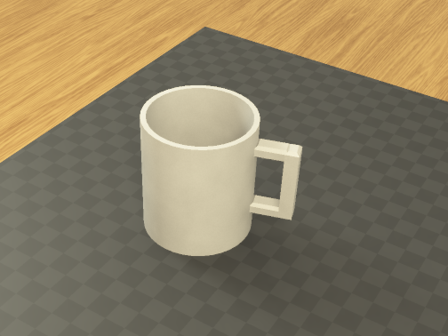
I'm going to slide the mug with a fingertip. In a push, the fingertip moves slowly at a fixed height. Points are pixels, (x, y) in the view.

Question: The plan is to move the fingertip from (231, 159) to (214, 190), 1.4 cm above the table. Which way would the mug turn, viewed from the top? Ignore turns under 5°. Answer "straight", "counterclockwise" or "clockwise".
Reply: straight

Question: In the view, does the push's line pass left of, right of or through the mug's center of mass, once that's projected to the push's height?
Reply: Through it
